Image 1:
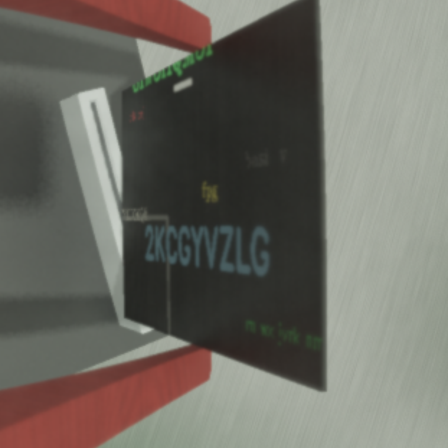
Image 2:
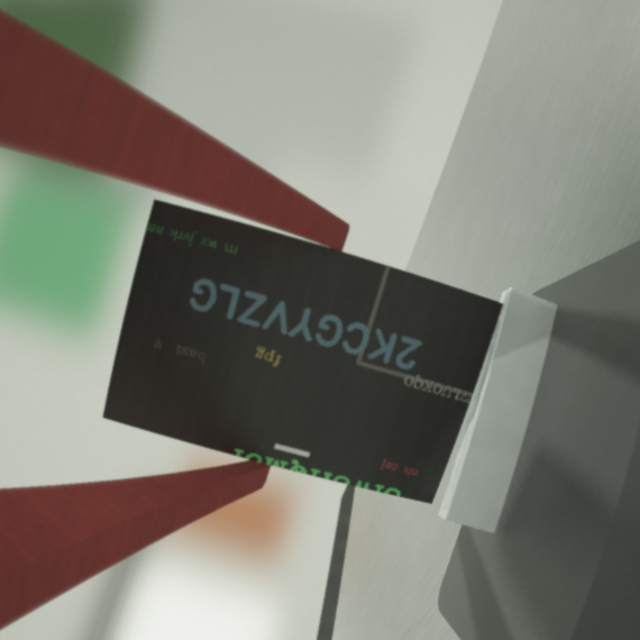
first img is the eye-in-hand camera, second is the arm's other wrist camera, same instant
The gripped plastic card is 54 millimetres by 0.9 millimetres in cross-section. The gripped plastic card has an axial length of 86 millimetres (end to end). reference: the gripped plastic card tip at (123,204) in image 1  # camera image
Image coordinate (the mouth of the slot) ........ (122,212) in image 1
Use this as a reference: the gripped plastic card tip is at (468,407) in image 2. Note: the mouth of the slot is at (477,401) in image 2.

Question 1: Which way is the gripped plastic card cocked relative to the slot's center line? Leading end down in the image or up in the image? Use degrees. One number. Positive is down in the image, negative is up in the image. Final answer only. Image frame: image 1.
1
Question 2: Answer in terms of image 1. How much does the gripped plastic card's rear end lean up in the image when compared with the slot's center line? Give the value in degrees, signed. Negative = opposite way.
1
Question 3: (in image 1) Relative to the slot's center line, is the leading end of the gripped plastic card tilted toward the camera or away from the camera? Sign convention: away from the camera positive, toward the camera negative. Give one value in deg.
6
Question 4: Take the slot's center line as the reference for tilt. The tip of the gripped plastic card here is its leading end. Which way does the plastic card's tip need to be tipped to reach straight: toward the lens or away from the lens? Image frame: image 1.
Toward the lens, by 6°.
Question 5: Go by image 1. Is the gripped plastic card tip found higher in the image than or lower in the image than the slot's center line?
higher
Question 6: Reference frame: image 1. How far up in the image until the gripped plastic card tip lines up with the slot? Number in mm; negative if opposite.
-1.9
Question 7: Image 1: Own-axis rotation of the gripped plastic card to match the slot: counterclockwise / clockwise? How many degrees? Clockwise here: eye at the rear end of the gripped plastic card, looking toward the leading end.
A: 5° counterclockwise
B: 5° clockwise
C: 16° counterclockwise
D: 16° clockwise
C
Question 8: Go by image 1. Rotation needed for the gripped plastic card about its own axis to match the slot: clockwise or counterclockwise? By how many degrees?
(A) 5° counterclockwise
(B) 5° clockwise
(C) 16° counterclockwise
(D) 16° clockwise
C
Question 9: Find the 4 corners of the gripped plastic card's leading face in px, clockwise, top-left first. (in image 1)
(121,97), (124,97), (127,311), (123,312)
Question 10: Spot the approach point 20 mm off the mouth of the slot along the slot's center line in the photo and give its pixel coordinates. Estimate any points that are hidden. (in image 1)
(158,212)
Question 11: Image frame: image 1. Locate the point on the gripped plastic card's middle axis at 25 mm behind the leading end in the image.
(160,201)
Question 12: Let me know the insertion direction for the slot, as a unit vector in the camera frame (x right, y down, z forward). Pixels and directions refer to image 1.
[-0.51, 0.01, 0.86]
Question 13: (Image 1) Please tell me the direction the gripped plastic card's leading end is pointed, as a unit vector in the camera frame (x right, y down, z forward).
[-0.43, 0.03, 0.90]
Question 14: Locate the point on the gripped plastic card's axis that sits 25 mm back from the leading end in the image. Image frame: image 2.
(373,381)
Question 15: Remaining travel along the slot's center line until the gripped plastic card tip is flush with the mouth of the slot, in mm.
1.9 mm
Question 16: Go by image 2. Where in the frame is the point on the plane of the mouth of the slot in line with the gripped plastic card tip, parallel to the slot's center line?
(474,409)
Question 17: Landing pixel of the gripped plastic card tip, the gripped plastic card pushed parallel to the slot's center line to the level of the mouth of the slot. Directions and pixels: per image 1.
(120,204)
